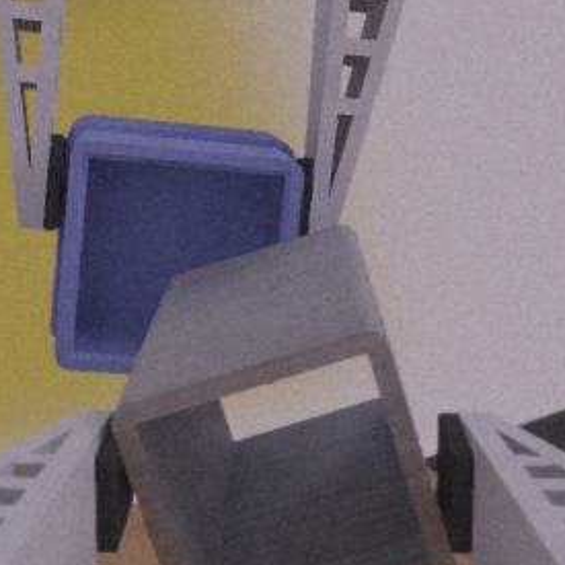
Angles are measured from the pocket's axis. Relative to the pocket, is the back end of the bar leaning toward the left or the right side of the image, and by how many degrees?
Toward the left side, 7.0 degrees
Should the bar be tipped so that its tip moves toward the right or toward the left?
Its tip should move toward the left.
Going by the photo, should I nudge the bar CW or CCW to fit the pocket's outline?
Nudge it 23.5° CW.
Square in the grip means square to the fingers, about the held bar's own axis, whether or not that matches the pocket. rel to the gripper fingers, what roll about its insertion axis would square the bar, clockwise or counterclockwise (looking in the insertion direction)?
clockwise
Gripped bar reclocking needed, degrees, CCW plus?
-17.7°
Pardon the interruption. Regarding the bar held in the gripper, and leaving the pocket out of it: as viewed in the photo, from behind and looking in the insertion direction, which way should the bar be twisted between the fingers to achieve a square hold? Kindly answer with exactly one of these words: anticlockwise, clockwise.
clockwise
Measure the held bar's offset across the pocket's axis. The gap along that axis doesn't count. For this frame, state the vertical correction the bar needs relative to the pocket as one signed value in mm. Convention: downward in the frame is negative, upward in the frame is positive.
+10.9 mm
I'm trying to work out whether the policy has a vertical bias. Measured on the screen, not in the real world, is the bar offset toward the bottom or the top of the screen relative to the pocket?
Bottom
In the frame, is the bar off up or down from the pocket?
down
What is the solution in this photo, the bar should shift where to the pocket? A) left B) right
A
